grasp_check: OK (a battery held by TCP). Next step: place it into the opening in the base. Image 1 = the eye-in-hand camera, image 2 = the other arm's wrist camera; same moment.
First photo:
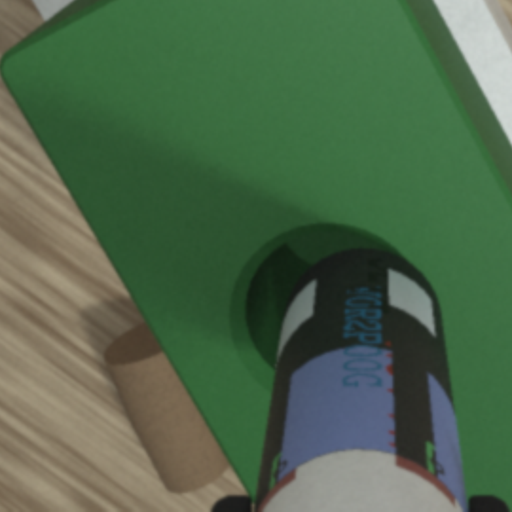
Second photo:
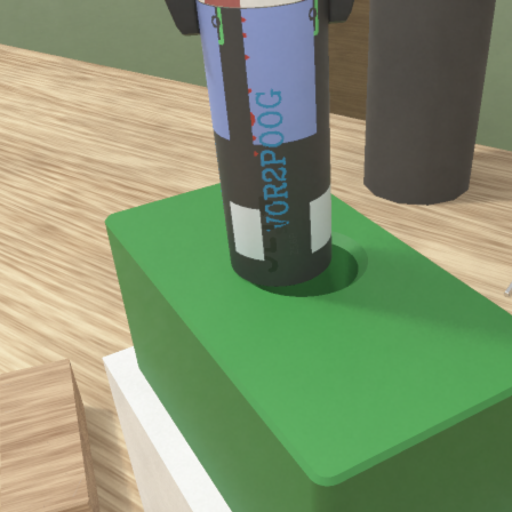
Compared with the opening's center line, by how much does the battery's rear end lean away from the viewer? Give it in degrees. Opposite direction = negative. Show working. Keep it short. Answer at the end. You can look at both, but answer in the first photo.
Leading end at (363, 322)
30 mm back along its center line: (361, 440)
If it were straight, that would be at (355, 446)
The difference has a component of 6.2 px toward the viewer
At about 8.51 px/mm, that's 6.2 / 8.51 = 0.7 mm
Its rear end leans asin(0.7 / 30) = 1° that way, so its leading end points away from the viewer
Answer: -1

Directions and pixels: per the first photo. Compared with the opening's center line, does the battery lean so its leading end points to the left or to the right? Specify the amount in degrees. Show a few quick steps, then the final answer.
Leading end at (363, 322)
30 mm back along its center line: (361, 440)
If it were straight, that would be at (355, 446)
The difference has a component of 6.1 px to the right
At about 9.18 px/mm, that's 6.1 / 9.18 = 0.7 mm
Its rear end leans asin(0.7 / 30) = 1° that way, so its leading end points to the left
Answer: left, 1 degree
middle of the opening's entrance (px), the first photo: (328, 318)
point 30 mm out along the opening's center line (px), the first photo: (313, 440)
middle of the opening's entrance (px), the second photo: (303, 259)
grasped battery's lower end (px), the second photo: (281, 258)
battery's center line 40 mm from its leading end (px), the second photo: (266, 58)
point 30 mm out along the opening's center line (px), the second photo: (300, 116)
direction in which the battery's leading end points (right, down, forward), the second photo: [0.06, 0.76, 0.65]
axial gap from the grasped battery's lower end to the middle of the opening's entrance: 0.5 mm
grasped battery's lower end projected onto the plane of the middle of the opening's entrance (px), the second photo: (281, 260)
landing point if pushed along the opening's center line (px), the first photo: (363, 321)

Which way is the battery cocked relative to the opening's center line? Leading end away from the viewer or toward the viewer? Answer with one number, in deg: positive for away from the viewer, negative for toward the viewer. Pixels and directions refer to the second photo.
+1

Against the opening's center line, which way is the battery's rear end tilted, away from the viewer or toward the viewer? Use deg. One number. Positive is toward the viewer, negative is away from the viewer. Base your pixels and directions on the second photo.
+1
